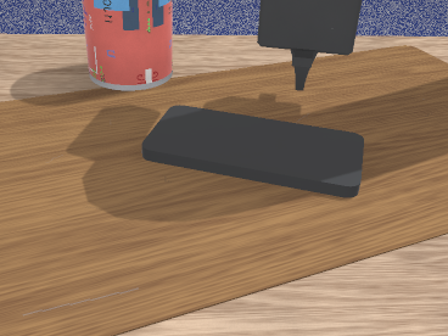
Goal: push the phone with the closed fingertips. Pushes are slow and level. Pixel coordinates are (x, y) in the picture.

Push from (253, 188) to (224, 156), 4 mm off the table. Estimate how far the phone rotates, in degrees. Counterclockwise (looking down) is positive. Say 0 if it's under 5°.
-18
